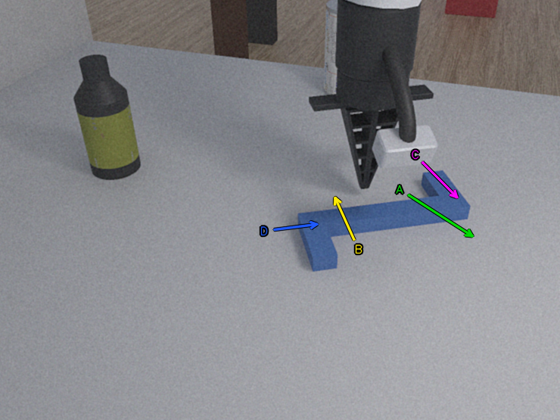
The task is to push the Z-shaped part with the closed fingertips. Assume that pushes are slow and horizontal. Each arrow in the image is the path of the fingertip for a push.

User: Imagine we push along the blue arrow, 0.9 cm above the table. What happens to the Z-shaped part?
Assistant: It slides along with almost no turn.

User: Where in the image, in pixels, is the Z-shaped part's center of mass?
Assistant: [383, 216]

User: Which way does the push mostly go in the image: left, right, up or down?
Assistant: right
